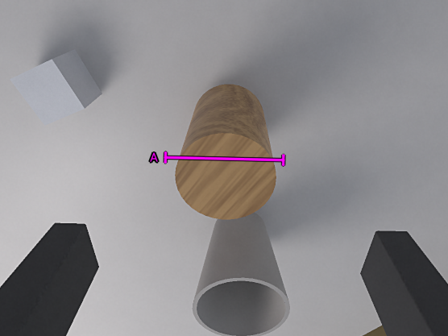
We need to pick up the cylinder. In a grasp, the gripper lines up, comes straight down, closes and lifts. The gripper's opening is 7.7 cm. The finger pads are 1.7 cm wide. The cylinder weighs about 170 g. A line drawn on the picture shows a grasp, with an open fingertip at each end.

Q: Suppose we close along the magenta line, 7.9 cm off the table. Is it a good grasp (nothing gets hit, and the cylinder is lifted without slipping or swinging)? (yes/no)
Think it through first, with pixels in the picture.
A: Open fingertips: [165, 157] and [283, 160]
Way in: clear.
The fingers overlap it by 2.0 cm from their tips.
Width at the pads: 6.0 cm
Once gripped, the pads press on it head-on.
Weight: about 170 g
Center of mass: [227, 144], 0.4 cm horizontally from the middle of where it's gripped
The pads can hold that.
Answer: yes
